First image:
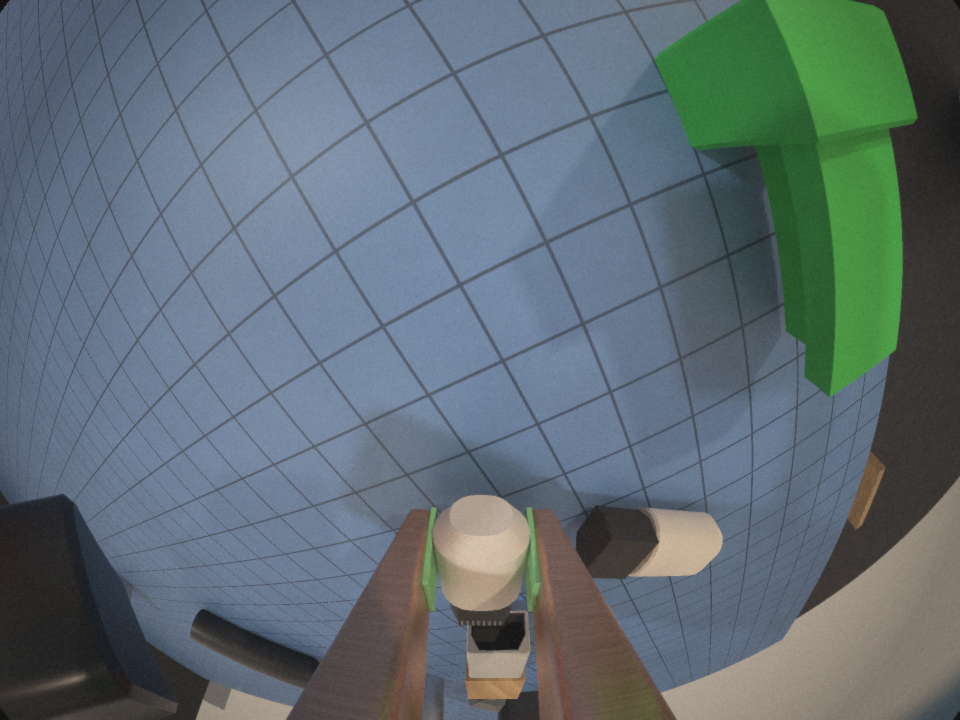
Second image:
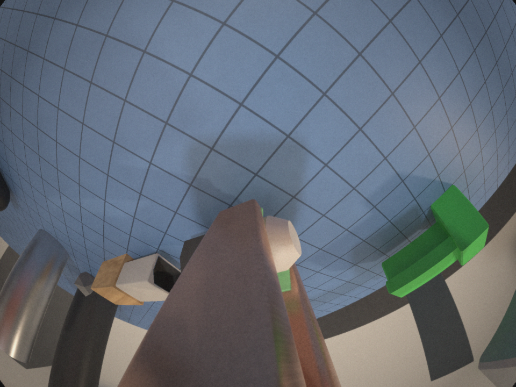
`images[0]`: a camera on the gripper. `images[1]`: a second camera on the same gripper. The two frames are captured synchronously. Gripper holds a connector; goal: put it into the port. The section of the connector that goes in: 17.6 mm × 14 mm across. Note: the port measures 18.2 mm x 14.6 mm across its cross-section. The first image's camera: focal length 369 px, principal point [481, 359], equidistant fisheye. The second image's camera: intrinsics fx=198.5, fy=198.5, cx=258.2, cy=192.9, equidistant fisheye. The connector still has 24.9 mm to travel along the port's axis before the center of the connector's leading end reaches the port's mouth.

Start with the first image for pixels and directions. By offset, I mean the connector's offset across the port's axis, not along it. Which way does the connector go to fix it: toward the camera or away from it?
Away from the camera, 1.4 mm.
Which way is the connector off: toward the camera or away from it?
Toward the camera, 1.4 mm.
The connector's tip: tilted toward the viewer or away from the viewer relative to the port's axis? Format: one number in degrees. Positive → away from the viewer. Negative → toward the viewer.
+1.0
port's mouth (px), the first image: [498, 631]
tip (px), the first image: [481, 605]
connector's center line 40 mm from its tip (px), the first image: [481, 527]
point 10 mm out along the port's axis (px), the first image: [499, 620]
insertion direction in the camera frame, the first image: [0.00, 0.90, 0.44]
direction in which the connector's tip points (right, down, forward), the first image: [0.00, 0.89, 0.45]
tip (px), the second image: [194, 265]
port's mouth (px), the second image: [167, 276]
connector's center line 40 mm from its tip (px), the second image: [282, 242]
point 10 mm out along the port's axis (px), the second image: [180, 274]
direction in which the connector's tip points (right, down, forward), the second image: [-0.89, 0.35, 0.29]
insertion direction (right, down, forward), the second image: [-0.89, 0.36, 0.27]
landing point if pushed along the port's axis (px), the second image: [158, 273]
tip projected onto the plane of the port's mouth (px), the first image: [481, 634]
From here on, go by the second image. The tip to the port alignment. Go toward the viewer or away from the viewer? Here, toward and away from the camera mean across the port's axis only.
away
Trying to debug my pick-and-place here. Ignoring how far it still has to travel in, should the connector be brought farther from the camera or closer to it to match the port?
Farther
